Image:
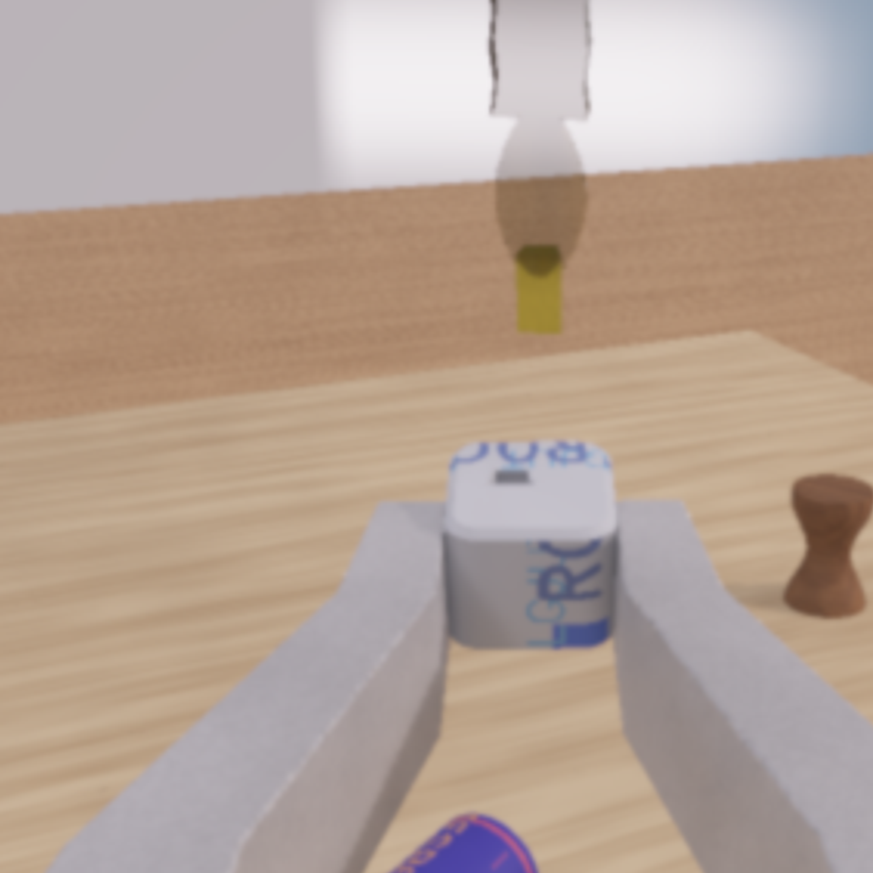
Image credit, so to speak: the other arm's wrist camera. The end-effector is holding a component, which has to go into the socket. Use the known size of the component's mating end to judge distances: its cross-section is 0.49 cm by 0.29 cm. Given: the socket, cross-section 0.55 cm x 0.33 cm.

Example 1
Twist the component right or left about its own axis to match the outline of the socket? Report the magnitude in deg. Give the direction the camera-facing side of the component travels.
Can't tell exactly from this view: somewhere between 9° left and 23° right. I'd look again from closer, or from another side.
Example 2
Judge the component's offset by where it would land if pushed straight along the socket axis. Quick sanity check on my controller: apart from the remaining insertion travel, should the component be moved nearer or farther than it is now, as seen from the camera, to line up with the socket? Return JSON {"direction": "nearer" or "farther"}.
{"direction": "farther"}
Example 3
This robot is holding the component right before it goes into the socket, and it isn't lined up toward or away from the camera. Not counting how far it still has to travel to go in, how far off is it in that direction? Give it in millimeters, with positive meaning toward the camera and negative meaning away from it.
+2.5 mm
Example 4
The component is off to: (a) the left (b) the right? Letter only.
b
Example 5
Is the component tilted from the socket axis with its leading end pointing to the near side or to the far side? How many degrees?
0°
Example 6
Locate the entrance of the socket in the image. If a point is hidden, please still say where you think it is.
[510, 476]
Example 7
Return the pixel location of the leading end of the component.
[540, 328]
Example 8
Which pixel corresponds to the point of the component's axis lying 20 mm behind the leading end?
[540, 152]
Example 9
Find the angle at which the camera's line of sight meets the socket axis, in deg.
60
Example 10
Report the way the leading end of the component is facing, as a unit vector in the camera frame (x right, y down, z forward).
[-0.01, 0.87, 0.50]
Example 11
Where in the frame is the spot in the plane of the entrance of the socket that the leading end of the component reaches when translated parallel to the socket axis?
[541, 486]
